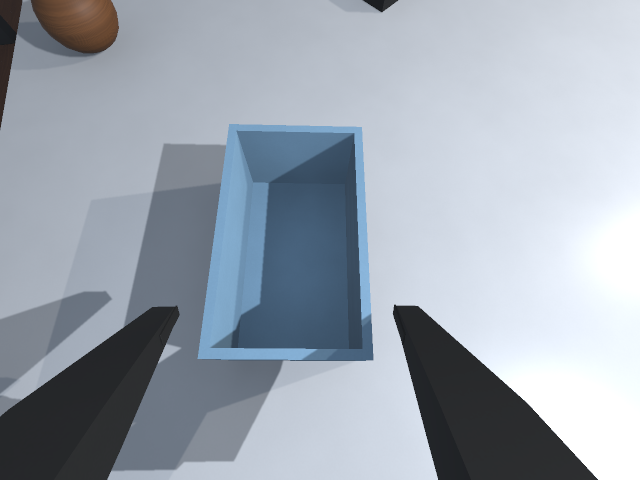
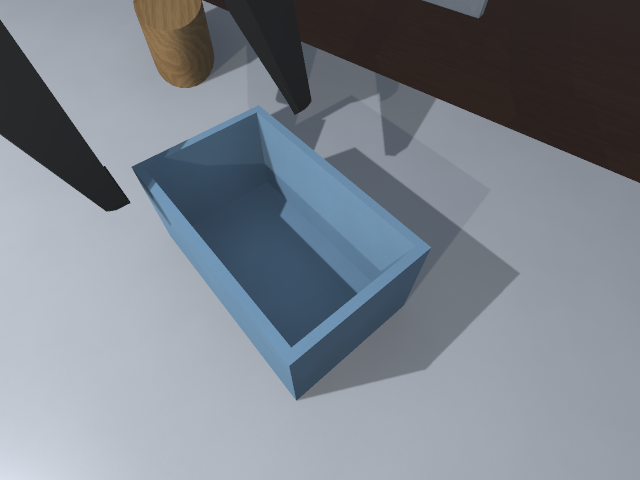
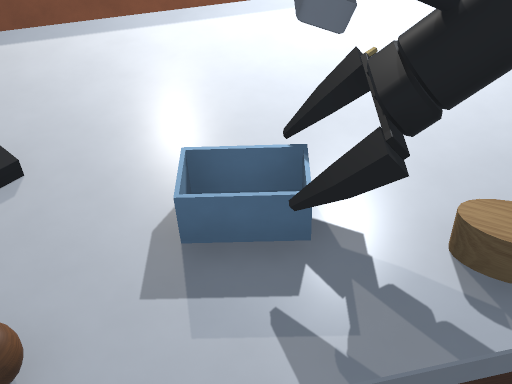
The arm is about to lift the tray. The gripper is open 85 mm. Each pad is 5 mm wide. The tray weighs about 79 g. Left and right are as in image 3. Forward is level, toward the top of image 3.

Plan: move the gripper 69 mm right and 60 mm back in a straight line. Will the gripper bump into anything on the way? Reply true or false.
true
